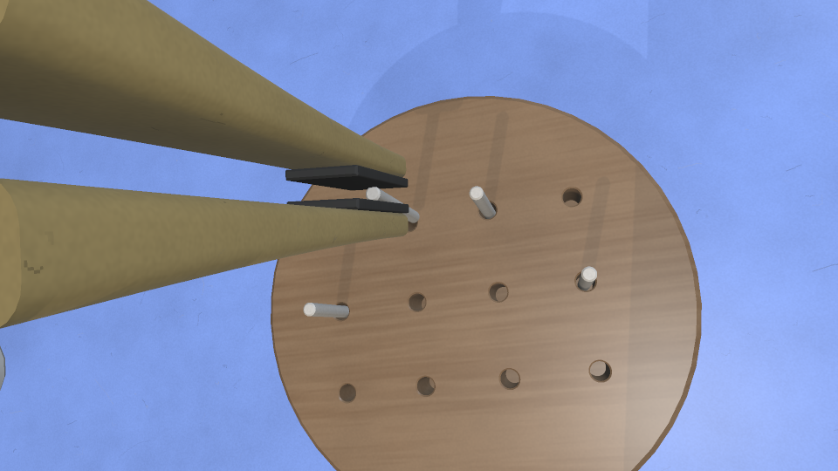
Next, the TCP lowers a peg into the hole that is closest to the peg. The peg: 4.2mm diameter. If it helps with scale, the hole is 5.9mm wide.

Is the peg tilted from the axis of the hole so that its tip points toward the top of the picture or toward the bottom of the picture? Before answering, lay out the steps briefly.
Tip at (413, 217)
30 mm back along its center line: (387, 202)
If it were straight, that would be at (386, 197)
The difference has a component of 5.0 px toward the bottom of the picture
At about 3.39 px/mm, that's 5.0 / 3.39 = 1.5 mm
Its tail end leans asin(1.5 / 30) = 3° that way, so its tip points toward the top of the picture
Answer: up
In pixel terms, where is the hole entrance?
(408, 222)
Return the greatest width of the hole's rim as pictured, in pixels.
17 px
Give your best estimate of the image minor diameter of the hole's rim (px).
16 px
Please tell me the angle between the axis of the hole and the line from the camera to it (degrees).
19 degrees
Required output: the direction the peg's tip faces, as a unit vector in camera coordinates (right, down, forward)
[0.25, 0.11, 0.96]
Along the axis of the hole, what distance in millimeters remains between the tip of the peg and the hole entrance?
3.6 mm
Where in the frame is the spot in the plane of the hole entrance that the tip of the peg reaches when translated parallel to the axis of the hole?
(416, 219)
